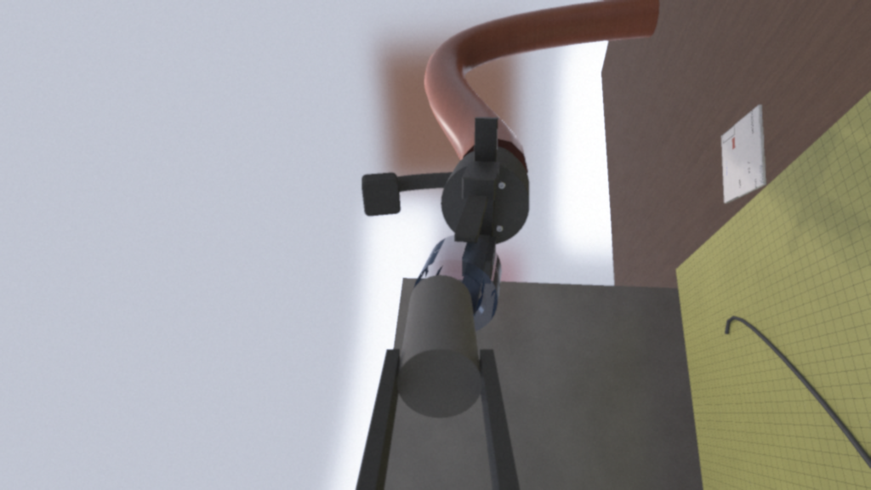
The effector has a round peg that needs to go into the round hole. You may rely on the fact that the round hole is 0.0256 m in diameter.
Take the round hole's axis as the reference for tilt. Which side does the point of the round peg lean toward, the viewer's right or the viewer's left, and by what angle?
The viewer's left, 10°
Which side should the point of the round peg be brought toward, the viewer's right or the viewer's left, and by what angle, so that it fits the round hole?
The viewer's right, 10°
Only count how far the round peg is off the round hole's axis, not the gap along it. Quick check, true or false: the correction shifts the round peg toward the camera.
False
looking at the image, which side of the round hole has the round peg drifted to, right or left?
left
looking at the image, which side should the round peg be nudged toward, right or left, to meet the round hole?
right
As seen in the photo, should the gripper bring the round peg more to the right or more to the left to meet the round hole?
It should bring it more to the right.
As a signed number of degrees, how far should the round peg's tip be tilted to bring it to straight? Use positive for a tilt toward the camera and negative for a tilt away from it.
+5°
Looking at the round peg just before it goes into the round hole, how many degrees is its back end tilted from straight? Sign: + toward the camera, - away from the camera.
+5°
